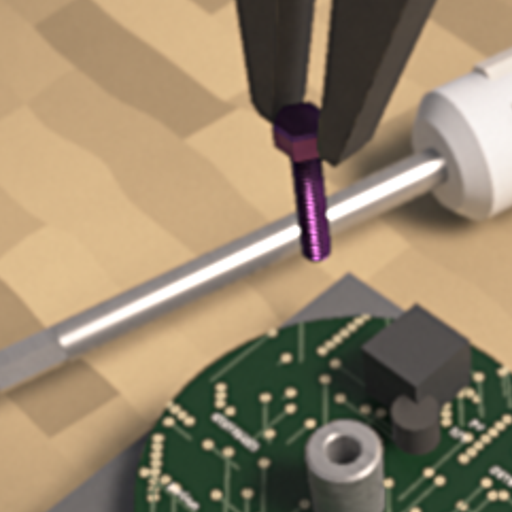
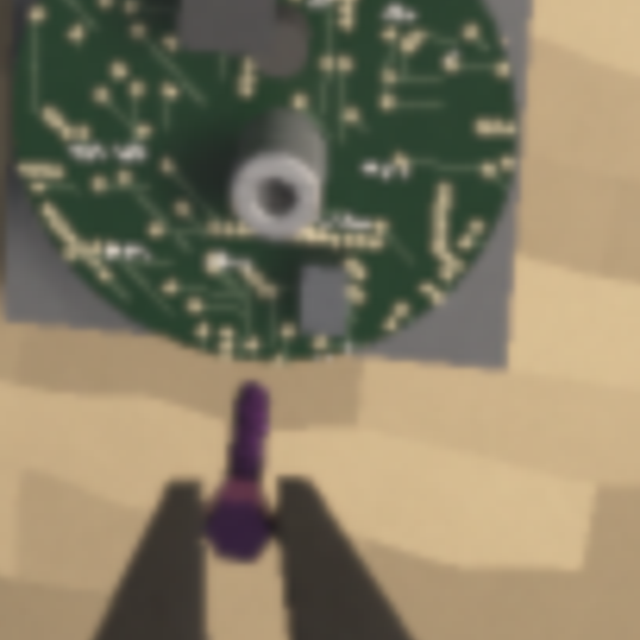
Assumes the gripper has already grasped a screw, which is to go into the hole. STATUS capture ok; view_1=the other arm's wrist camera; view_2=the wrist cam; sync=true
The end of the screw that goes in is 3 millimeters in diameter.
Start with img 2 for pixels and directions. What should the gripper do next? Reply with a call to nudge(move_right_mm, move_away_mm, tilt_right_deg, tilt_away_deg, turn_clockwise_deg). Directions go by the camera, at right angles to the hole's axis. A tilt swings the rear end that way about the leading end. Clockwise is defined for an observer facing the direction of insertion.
nudge(0.0, -0.5, 0, 0, 0)

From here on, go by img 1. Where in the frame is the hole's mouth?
(343, 448)

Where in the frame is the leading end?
(316, 251)

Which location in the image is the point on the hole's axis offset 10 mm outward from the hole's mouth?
(336, 394)

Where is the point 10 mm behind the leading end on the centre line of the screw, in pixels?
(307, 174)

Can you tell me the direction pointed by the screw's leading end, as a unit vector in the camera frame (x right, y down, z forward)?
[0.00, 0.56, 0.83]

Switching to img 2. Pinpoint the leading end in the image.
(252, 397)

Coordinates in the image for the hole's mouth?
(275, 198)

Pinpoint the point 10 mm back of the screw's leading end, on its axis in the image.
(243, 476)

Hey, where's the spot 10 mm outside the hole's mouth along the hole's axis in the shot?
(269, 250)

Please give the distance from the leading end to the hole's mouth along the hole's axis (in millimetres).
32.4

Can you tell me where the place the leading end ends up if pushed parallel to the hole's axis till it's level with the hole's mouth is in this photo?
(274, 203)

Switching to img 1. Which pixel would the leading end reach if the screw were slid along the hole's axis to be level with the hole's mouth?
(339, 451)
